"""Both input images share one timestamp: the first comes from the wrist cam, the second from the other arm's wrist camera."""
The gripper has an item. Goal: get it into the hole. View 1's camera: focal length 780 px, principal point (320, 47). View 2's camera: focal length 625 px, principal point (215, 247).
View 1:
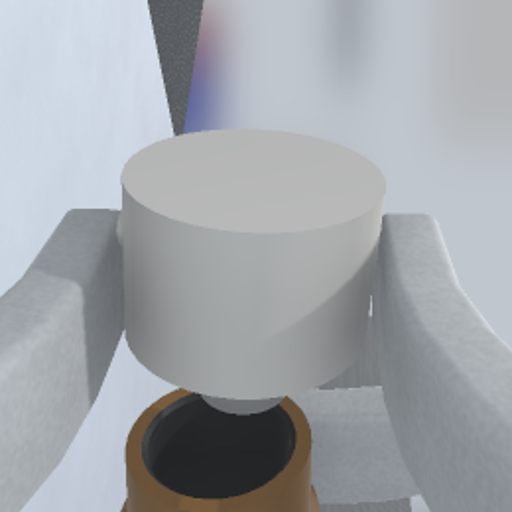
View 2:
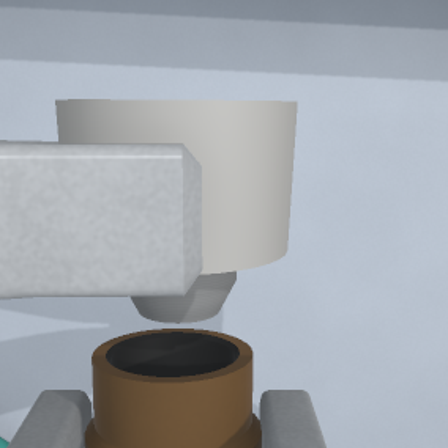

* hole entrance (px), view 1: (219, 438)
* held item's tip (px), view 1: (243, 383)
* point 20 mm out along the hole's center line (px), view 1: (218, 304)
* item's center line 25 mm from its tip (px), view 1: (253, 209)
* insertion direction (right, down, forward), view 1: [-0.02, 0.97, 0.23]
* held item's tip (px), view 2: (179, 309)
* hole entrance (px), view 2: (173, 352)
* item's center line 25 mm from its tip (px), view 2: (178, 137)
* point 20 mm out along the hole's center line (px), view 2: (171, 223)
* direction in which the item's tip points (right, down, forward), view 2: [-0.01, 0.97, 0.22]
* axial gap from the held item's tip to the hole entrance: 7.6 mm
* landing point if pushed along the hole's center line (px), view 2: (179, 359)
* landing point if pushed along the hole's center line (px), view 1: (243, 432)

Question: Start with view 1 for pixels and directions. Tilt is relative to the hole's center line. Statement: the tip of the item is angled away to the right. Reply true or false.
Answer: false

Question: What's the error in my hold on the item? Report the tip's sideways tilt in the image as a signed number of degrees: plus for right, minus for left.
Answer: -3°

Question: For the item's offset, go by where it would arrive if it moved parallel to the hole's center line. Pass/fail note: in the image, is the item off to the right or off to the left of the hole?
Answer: Off to the right

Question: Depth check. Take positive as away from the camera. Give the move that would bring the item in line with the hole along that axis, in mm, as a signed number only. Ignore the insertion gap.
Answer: -0.8

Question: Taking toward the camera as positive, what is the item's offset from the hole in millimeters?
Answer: -0.8 mm

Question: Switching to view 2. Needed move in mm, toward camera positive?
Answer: -3.1 mm

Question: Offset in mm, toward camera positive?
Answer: 3.1 mm
